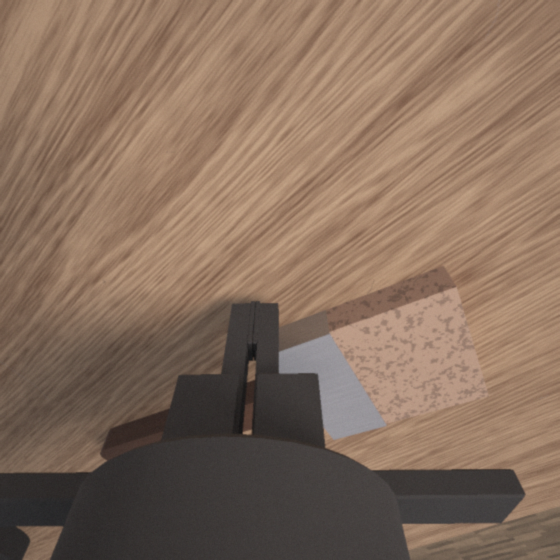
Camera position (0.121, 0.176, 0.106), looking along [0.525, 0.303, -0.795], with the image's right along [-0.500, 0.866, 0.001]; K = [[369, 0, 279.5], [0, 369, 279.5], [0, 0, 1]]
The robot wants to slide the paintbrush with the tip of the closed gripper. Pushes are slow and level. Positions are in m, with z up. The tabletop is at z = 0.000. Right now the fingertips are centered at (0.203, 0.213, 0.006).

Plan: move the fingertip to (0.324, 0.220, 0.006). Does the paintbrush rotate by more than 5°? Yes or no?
Yes

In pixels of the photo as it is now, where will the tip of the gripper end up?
(164, 458)
